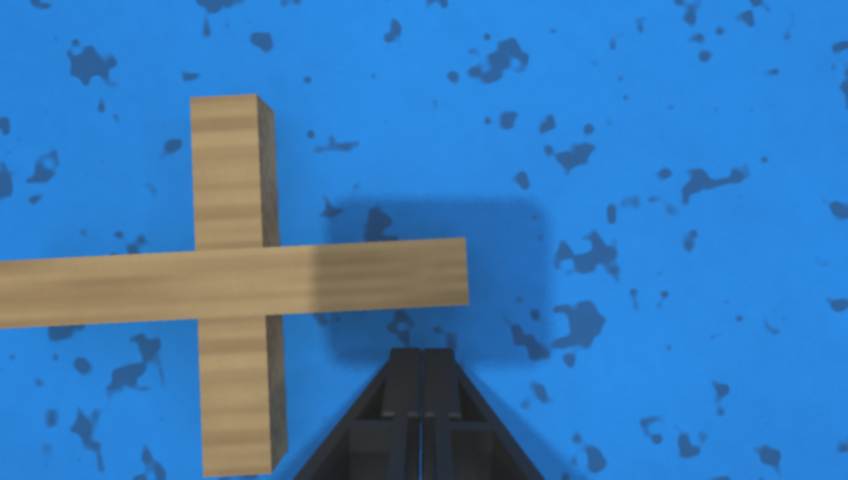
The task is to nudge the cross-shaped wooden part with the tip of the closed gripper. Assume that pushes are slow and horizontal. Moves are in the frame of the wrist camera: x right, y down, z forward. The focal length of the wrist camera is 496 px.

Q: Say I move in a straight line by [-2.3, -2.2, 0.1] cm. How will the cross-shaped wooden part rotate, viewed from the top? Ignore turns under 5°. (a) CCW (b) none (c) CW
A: a
